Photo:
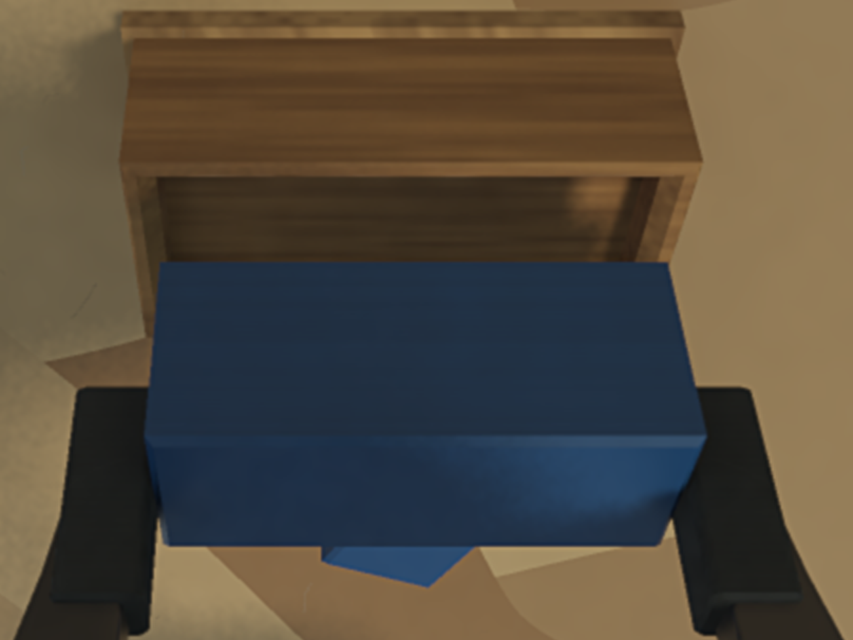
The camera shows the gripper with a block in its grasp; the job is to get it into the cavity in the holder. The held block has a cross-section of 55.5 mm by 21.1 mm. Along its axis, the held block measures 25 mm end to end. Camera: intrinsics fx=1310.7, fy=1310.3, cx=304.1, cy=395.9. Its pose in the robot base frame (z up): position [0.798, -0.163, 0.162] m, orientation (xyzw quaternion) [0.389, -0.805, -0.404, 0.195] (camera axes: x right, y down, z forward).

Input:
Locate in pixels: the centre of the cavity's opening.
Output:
(402, 259)
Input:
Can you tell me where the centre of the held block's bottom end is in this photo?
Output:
(407, 318)
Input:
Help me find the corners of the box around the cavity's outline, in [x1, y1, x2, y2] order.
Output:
[154, 188, 663, 321]
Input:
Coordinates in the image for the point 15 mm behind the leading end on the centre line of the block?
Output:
(414, 423)
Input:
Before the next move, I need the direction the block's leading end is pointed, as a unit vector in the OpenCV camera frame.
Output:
[0.00, -0.80, 0.60]
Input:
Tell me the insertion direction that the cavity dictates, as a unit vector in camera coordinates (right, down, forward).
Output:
[0.00, -0.80, 0.60]
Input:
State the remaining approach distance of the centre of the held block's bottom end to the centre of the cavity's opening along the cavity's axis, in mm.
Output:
10.4 mm
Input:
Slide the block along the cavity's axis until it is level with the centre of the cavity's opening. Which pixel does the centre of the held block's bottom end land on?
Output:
(403, 252)
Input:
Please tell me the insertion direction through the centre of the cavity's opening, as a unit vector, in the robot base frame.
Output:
[0.00, 0.00, -1.00]
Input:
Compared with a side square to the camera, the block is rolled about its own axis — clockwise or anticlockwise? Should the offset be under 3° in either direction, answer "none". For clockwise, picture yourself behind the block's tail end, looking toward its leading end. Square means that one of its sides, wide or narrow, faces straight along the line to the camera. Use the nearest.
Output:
clockwise
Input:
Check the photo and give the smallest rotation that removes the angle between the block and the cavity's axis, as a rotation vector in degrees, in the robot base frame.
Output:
[0, 0, 0]
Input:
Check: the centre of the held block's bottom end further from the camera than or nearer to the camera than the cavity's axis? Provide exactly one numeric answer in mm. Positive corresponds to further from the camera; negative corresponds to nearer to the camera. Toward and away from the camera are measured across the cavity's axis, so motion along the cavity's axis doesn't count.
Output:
-1.2
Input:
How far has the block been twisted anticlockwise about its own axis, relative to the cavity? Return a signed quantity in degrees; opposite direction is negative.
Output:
0
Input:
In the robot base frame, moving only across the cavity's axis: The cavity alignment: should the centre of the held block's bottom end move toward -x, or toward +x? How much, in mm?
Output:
0.9 mm -x
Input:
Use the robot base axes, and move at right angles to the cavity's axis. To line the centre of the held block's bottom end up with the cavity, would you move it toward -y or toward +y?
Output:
+y
